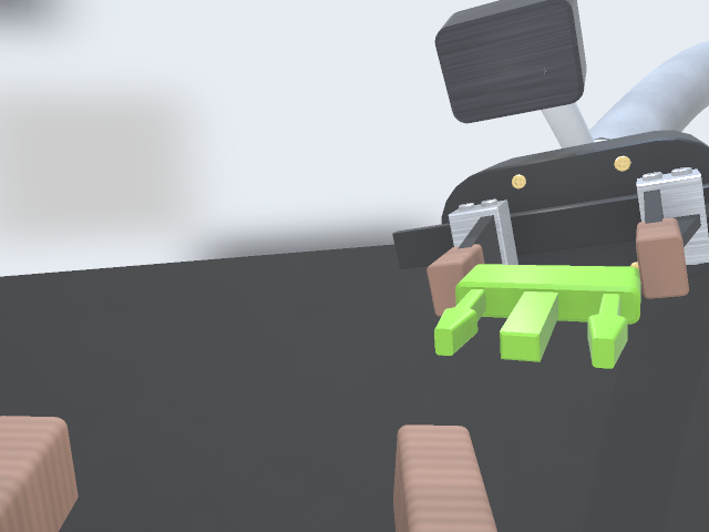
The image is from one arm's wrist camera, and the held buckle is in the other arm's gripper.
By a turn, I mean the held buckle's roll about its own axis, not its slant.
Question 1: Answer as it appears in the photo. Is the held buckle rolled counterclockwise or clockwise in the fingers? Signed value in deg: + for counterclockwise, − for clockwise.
-8
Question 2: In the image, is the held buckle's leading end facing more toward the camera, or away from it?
Toward
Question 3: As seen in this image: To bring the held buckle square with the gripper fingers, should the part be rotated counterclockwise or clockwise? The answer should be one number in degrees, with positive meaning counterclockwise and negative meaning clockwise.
8
